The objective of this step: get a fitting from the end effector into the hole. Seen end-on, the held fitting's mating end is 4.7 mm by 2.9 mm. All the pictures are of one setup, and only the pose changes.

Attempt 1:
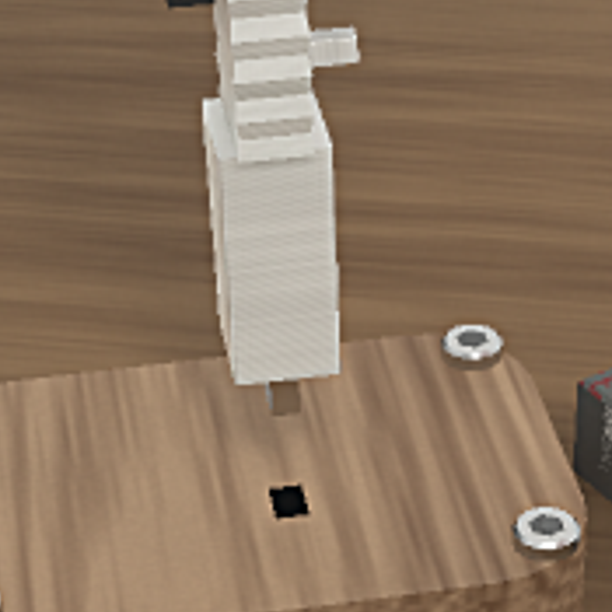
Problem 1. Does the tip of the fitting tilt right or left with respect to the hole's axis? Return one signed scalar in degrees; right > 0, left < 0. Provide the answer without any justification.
0

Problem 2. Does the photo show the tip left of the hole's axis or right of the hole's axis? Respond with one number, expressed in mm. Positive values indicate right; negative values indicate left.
0
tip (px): (282, 402)
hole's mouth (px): (288, 501)
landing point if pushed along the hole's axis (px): (288, 501)

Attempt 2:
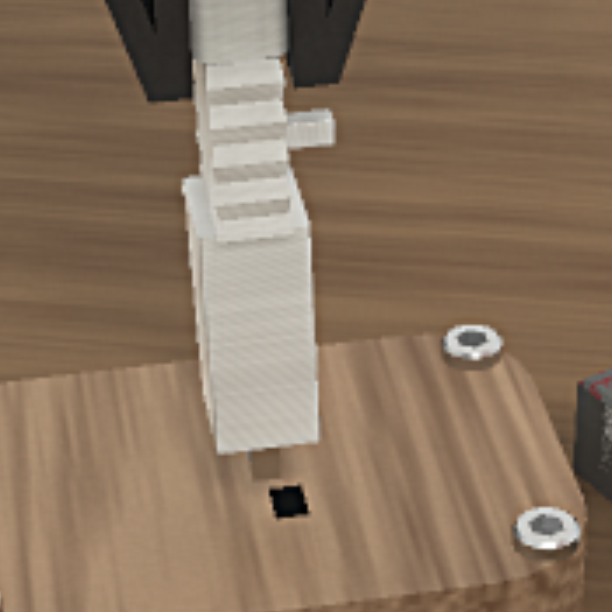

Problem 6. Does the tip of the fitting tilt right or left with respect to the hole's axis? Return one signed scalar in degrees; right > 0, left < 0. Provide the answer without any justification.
0

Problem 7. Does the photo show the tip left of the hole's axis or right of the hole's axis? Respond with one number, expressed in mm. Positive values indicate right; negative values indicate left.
-2
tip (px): (264, 467)
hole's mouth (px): (288, 501)
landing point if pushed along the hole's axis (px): (267, 506)

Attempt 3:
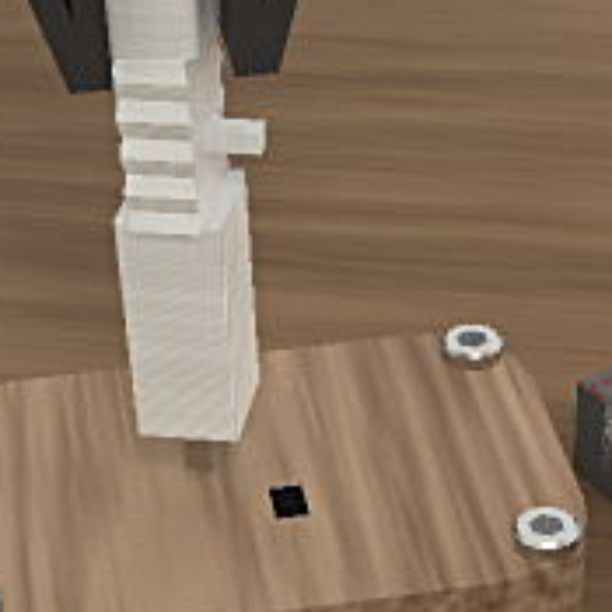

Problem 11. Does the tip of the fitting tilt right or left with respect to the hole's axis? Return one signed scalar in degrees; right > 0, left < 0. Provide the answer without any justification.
0

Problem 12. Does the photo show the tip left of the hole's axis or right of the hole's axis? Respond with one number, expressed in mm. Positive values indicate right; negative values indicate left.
-8
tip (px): (204, 457)
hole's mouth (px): (288, 501)
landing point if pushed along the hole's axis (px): (206, 480)

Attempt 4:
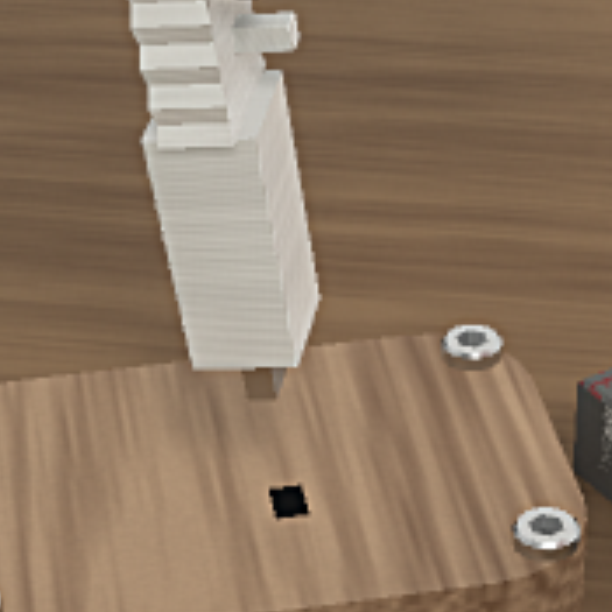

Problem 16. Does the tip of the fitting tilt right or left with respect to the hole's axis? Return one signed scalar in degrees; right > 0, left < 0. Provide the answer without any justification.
6

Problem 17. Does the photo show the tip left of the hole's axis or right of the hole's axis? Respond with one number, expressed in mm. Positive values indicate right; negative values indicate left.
-1
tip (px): (267, 386)
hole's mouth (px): (288, 501)
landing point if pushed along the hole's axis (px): (276, 524)

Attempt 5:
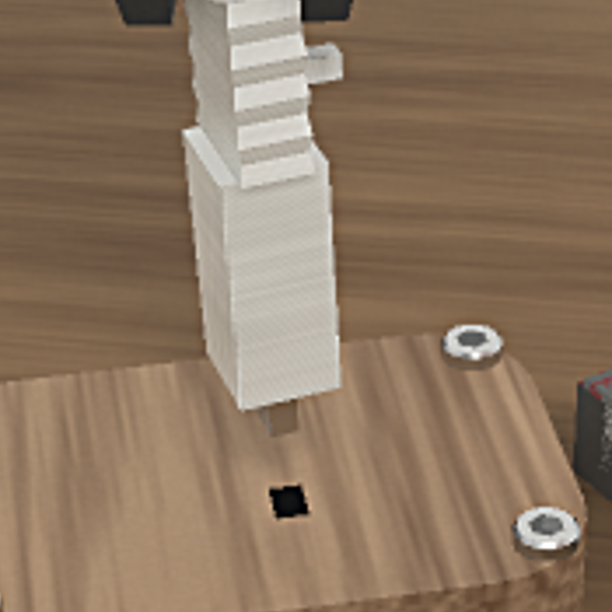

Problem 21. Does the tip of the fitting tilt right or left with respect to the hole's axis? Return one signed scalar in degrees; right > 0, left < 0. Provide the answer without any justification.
1

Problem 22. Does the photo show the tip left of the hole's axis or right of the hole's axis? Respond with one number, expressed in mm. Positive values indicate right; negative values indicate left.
-1
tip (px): (277, 422)
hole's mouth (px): (288, 501)
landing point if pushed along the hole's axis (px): (283, 508)

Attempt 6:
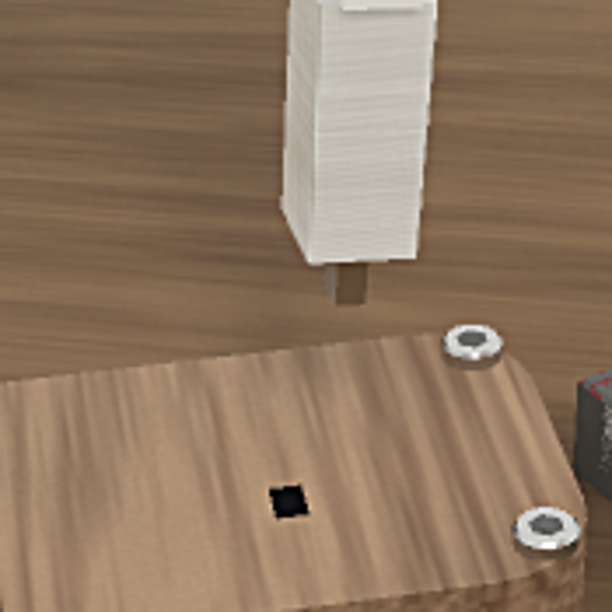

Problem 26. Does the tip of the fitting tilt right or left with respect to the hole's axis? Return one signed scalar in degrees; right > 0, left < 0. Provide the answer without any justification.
-5

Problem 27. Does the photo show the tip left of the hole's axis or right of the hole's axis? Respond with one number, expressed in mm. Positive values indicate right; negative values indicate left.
6
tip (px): (344, 294)
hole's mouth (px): (288, 501)
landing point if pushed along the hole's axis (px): (351, 509)

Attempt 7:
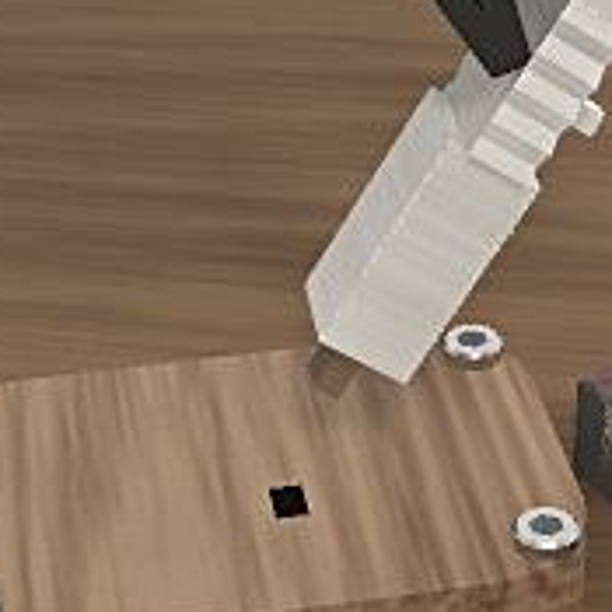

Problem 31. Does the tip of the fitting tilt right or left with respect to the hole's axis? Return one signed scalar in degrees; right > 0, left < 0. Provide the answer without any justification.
-34

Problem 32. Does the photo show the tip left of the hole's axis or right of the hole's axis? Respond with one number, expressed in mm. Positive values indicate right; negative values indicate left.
4
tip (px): (322, 382)
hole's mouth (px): (288, 501)
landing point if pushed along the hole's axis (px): (327, 481)
